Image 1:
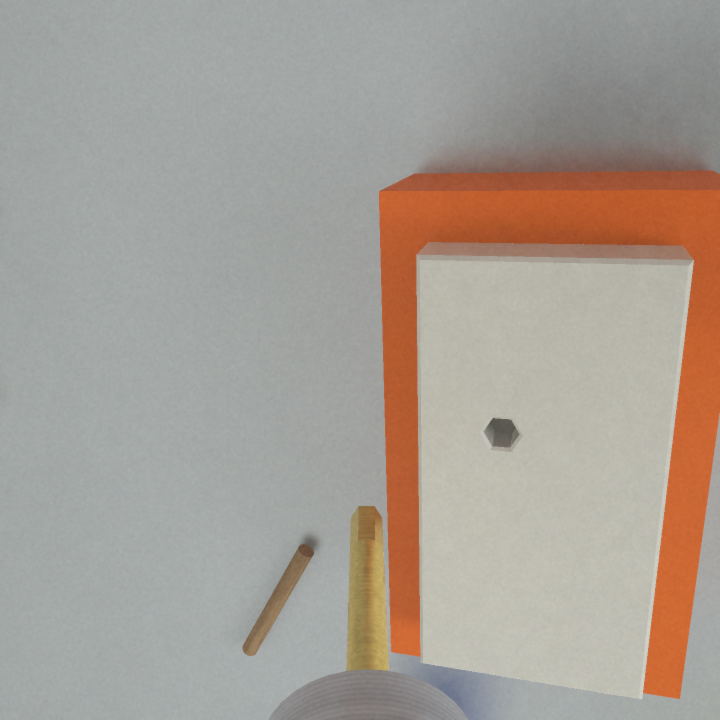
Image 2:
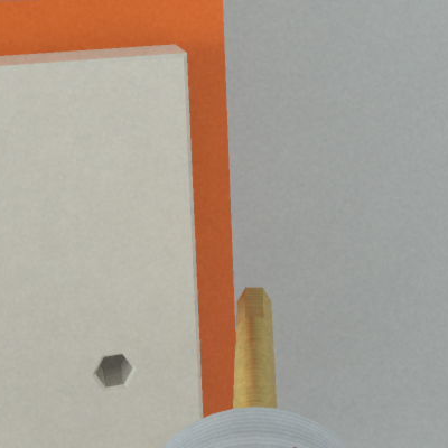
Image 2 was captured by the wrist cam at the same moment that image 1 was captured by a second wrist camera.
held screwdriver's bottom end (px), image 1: (366, 516)
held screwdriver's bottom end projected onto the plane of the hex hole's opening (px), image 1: (379, 489)
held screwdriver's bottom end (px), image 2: (254, 300)
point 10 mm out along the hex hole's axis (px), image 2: (121, 408)
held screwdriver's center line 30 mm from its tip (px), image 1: (367, 651)
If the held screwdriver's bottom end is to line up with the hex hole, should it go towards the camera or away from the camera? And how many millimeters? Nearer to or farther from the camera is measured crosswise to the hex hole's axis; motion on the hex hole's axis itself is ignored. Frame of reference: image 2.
away, 6 mm
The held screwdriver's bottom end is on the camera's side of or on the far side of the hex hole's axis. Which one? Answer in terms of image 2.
camera's side
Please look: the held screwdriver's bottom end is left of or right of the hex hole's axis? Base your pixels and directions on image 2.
right
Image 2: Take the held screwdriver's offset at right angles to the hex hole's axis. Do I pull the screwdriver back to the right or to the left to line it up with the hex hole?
left
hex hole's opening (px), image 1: (501, 434)
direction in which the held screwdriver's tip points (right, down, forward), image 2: [0.00, -0.13, 0.99]
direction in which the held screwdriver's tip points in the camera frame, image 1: [0.00, -0.33, 0.94]
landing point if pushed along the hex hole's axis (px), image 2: (239, 276)
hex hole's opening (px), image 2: (114, 372)
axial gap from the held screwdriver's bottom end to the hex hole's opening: 9 mm
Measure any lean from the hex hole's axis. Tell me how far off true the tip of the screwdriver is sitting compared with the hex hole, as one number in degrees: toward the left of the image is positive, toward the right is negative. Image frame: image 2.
-14°
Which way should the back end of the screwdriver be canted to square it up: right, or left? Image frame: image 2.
It should be canted right.
